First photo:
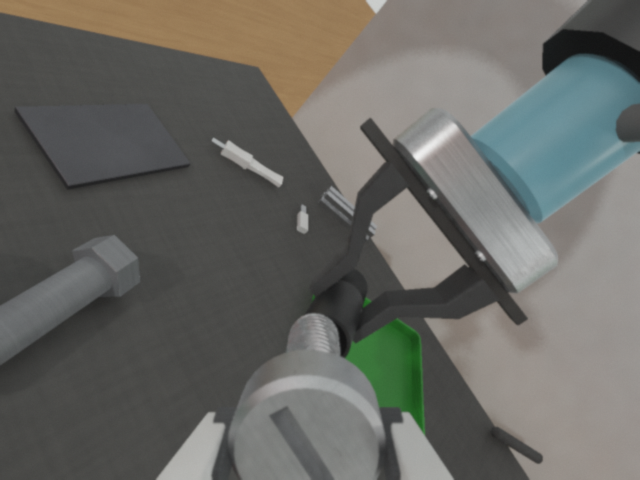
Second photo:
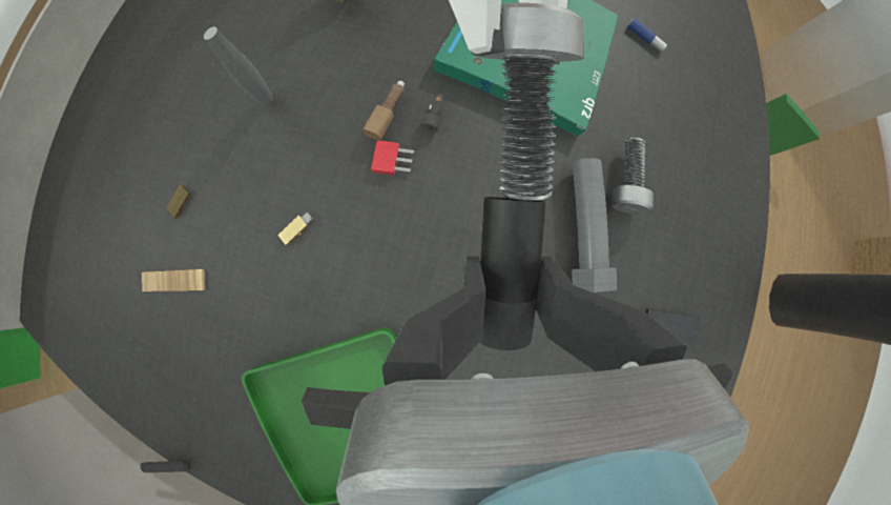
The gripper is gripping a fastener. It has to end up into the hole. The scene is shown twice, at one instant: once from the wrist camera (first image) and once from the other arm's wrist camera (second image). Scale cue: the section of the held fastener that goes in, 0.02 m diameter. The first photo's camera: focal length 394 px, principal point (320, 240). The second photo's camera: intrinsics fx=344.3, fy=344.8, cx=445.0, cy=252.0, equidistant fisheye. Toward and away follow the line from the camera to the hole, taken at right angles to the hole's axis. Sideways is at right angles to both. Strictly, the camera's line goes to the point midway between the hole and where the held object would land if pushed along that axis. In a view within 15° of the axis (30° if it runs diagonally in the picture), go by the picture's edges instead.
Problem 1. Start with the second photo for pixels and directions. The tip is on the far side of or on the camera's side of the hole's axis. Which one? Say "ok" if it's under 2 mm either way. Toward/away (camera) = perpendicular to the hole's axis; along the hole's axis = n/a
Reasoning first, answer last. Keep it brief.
The second photo: tip at (525, 193), hole at (514, 199)
The first photo: tip at (314, 335), hole at (322, 340)
Let g be the gap along the axis, d the offset away from the second photo's camera, and s the offset to the right in the second photo
s ≈ 4.0 mm
In the second photo it looks 2.4 mm out along the axis: 1.0 g + 0.05 d = 2.4
In the first photo it looks -3.8 mm across the axis (right is positive): -0.66 d - 0.75 s = -3.8
Solving: g = 2.3 mm, d = 1.2 mm
Answer: ok
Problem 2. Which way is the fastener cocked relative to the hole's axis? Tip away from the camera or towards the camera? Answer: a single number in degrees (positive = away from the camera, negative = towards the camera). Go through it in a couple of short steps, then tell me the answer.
If it were straight, the fastener would be seen about 88° from end-on
It's seen about 74° from end-on
Its tail end leans 88 - 74 = 14° towards the camera, so its tip points away from the camera
Answer: 14
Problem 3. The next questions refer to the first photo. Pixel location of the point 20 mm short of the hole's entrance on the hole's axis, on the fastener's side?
(309, 369)
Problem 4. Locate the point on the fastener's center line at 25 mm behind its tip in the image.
(311, 367)
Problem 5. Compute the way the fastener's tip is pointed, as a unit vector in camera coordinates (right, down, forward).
[0.01, -0.18, 0.98]
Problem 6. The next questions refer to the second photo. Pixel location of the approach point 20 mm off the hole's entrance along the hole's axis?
(517, 145)
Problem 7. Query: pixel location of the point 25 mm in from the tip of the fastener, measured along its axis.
(528, 126)
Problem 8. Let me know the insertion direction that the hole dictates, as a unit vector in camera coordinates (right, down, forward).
[-0.03, 0.98, 0.22]
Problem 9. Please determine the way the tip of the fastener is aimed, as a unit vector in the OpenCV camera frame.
[0.03, 0.90, 0.44]
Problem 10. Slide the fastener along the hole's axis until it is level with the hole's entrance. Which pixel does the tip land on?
(525, 199)
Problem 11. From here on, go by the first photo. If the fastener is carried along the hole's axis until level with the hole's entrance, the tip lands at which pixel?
(315, 333)
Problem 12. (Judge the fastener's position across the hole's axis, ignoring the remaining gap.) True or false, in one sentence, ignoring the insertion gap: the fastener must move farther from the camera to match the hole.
True, it must move farther from the camera.
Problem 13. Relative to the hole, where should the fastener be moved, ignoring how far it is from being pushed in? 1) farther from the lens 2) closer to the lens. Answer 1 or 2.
1
